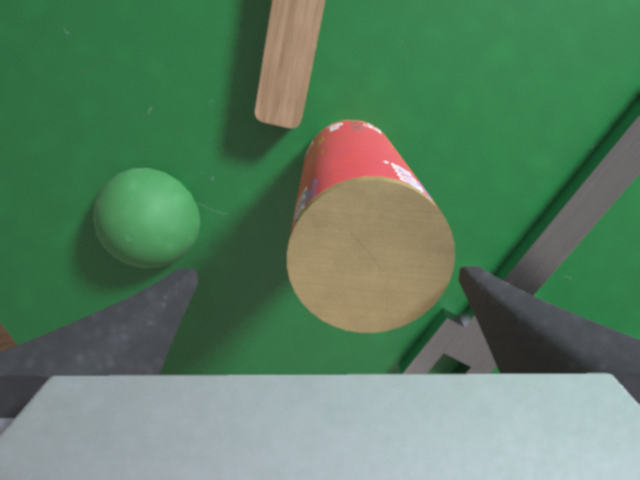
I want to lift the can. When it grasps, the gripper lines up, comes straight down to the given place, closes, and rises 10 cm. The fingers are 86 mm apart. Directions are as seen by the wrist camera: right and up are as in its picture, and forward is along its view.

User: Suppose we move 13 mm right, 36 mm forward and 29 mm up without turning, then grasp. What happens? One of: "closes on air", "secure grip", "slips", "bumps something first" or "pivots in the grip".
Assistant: secure grip
